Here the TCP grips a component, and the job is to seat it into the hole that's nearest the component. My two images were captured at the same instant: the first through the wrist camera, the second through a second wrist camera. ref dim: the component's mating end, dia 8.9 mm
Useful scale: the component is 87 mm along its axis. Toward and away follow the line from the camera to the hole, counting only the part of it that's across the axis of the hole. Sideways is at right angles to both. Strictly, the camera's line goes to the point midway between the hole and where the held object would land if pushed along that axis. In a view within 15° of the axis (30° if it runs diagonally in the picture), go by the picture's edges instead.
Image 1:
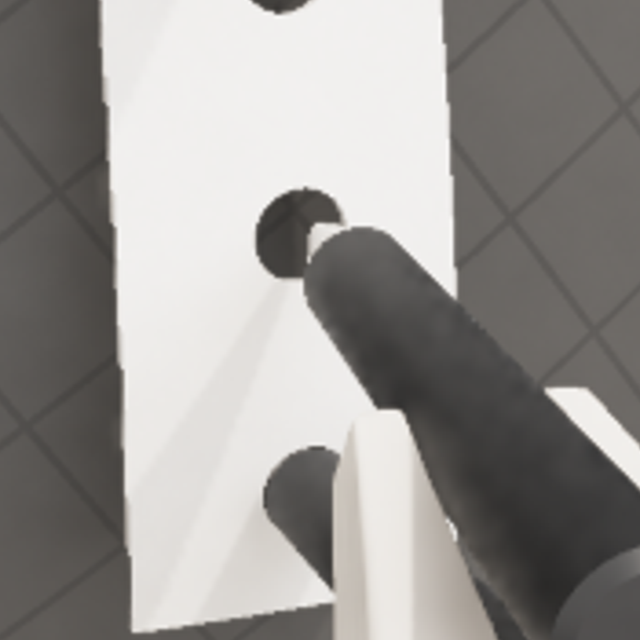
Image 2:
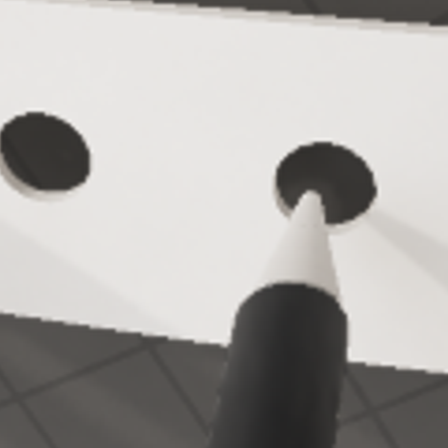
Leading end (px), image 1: (318, 232)
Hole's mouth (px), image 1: (301, 235)
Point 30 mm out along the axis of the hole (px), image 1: (406, 294)
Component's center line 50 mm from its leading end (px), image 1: (456, 402)
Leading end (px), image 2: (310, 199)
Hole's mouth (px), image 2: (324, 189)
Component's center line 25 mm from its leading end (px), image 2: (280, 392)
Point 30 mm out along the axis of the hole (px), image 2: (267, 385)
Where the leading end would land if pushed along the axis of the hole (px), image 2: (316, 181)
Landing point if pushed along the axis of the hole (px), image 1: (308, 226)
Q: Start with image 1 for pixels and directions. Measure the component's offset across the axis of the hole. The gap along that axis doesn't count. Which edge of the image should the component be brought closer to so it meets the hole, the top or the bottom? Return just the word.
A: bottom
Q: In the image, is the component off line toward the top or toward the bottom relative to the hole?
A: Toward the top
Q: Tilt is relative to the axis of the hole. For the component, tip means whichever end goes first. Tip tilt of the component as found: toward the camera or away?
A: As found, the tip is tilted 3° away from the camera.
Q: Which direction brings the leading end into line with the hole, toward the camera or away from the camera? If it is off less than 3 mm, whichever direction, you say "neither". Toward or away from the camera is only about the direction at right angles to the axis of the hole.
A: neither
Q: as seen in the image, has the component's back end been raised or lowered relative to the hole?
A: it's been lowered.
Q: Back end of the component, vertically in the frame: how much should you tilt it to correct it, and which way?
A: 7°, up
